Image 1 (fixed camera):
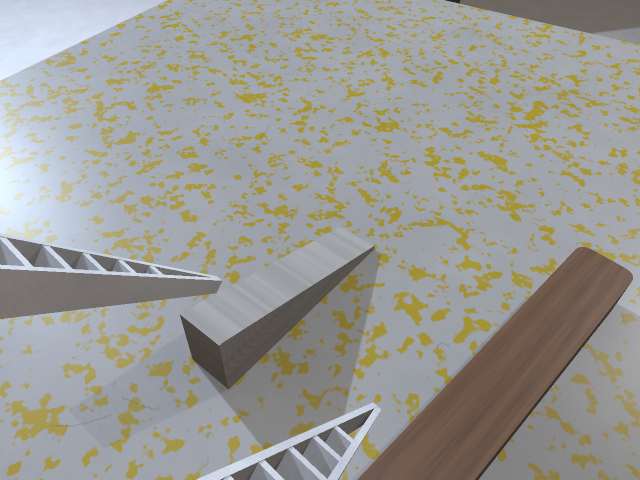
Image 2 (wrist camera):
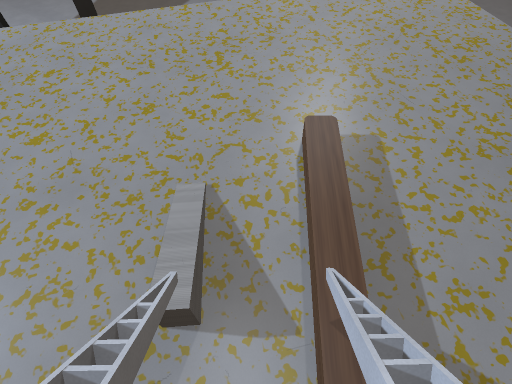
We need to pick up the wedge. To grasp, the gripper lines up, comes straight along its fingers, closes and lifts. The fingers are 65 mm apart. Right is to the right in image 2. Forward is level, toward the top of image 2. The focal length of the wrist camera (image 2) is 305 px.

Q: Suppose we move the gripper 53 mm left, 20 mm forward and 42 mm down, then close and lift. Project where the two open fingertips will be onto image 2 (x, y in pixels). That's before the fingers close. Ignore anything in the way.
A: (110, 271) and (219, 268)

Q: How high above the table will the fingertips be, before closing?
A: 23 mm

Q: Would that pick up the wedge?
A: Yes

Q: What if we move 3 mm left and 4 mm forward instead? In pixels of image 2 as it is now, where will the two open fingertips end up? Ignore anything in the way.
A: (171, 268) and (317, 265)

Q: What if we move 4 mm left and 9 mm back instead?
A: (164, 296) and (318, 292)

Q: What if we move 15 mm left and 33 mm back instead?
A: (125, 361) and (298, 357)

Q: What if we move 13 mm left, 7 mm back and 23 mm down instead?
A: (160, 308) and (294, 305)
